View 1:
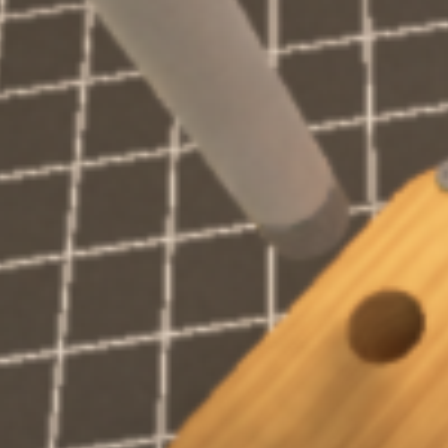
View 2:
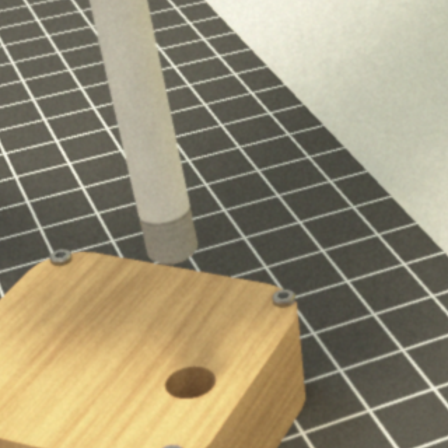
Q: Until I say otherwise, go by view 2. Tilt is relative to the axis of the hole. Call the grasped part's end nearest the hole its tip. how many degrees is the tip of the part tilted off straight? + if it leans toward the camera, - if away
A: +2°
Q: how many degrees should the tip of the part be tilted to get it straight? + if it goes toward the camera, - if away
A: -2°
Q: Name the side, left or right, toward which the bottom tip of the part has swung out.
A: right
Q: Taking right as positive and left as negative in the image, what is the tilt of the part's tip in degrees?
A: 4°
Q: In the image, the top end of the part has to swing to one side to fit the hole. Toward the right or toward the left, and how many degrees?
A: Toward the right, 4°
